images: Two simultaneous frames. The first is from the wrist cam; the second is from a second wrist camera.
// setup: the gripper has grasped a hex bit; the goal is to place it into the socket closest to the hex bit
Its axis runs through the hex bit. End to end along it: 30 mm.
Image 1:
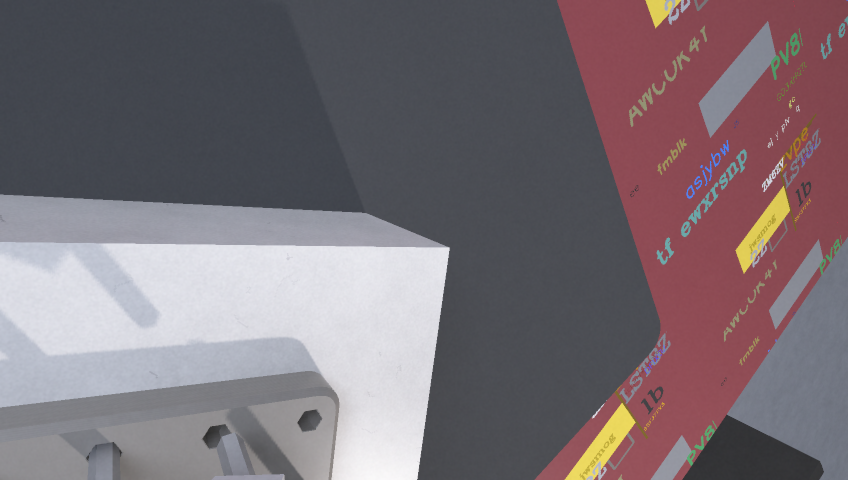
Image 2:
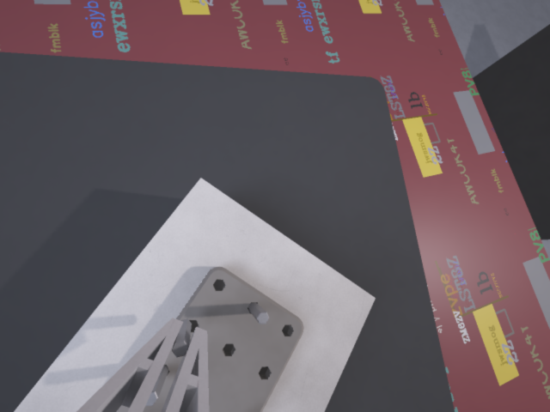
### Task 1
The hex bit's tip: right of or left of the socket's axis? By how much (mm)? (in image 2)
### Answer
left, 2.5 mm

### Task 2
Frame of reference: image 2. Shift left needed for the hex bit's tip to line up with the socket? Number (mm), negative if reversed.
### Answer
-2.5

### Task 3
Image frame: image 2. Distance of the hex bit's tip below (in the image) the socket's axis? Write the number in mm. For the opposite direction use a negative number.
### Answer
-2.6

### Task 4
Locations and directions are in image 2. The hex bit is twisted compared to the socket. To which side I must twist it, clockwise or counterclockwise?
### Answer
Clockwise

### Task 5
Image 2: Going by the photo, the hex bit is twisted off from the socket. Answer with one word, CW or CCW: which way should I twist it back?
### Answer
CW

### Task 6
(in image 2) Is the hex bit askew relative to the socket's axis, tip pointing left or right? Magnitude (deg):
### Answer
left, 2°
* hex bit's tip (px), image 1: (229, 442)
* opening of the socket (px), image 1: (217, 436)
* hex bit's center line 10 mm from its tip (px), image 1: (238, 472)
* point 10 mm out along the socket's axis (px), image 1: (225, 461)
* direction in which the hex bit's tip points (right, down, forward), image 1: [-0.50, -0.26, 0.83]
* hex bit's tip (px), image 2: (185, 324)
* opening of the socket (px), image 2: (192, 326)
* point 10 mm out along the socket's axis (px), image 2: (190, 331)
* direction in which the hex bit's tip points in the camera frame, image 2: [-0.26, 0.18, 0.95]
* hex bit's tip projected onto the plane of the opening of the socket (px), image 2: (186, 320)
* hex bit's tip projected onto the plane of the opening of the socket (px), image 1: (222, 421)

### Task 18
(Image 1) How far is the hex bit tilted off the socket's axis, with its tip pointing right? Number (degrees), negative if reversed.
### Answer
1

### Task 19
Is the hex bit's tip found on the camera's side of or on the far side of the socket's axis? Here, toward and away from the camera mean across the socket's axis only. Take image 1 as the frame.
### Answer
camera's side

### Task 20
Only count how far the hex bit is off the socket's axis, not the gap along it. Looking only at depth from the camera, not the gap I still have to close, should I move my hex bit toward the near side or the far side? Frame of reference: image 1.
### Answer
Toward the far side.

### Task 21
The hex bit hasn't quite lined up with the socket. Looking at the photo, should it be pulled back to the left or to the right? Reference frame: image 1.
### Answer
It should be pulled back to the left.

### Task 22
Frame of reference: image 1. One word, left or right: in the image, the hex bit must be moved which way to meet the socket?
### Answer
left
